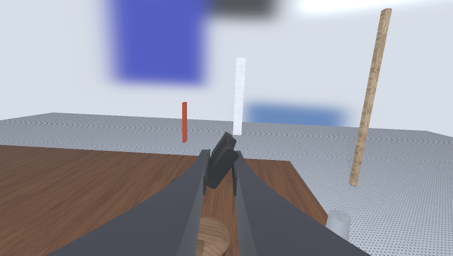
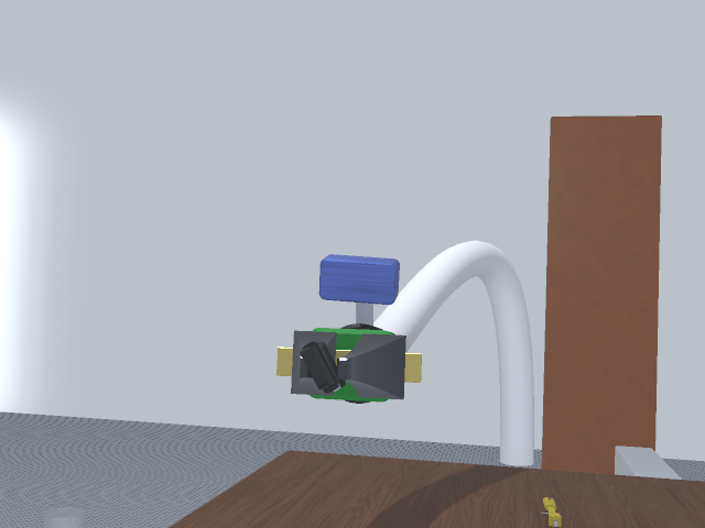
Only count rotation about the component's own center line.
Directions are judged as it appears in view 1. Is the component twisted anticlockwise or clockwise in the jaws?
Clockwise
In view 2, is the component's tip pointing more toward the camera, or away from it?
Toward
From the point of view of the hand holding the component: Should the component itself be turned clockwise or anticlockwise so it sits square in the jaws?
Anticlockwise
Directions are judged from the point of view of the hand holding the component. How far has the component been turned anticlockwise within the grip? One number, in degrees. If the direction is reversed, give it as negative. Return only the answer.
-31.1
